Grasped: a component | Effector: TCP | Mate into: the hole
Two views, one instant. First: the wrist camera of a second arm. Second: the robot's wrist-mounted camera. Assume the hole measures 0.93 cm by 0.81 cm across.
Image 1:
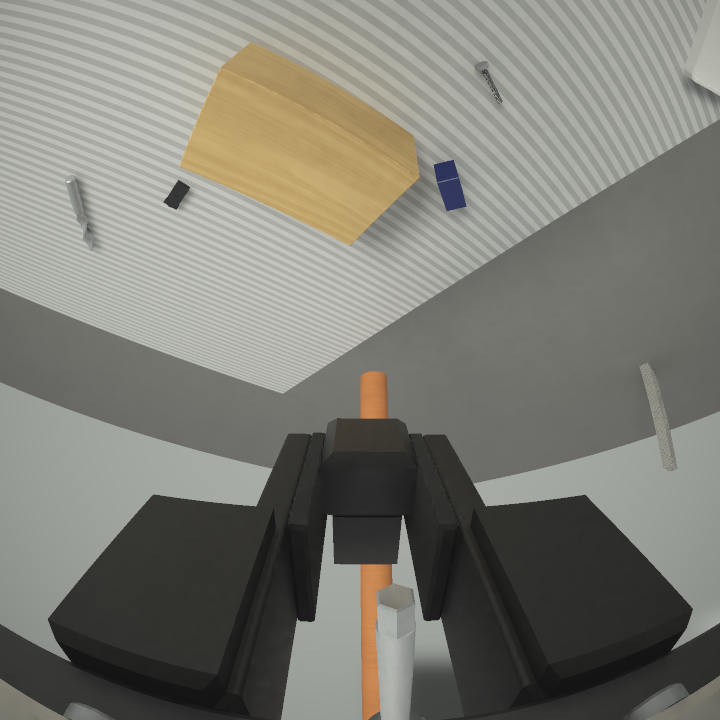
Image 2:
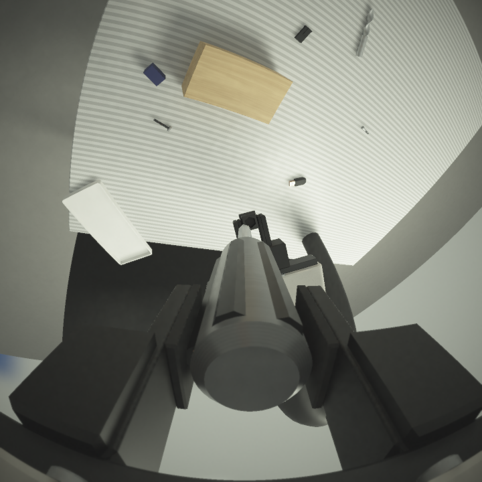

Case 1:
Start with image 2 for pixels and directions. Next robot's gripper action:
Swing the component's back end 3 degrees right and 5 degrees up in the image, pivoting on its tip. Move the component 5.4 mm right and 5.0 mm up in the image. Then push it straight in.
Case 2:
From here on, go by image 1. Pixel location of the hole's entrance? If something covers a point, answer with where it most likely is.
(365, 543)
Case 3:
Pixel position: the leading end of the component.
(395, 596)
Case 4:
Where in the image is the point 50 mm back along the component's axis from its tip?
(395, 699)
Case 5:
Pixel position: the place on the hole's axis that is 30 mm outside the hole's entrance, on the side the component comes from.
(362, 626)
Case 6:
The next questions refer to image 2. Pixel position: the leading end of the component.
(244, 229)
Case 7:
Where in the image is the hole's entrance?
(250, 222)
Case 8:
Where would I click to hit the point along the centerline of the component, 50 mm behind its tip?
(245, 245)
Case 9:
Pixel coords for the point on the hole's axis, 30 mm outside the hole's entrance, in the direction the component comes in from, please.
(254, 224)
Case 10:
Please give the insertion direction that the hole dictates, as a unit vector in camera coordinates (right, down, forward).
[-0.05, -0.13, 0.99]
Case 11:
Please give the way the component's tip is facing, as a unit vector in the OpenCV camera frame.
[0.00, -0.22, 0.98]
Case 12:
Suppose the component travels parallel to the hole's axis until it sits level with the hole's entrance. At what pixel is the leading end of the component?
(243, 228)
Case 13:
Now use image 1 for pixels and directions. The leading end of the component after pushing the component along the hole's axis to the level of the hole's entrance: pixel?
(400, 554)
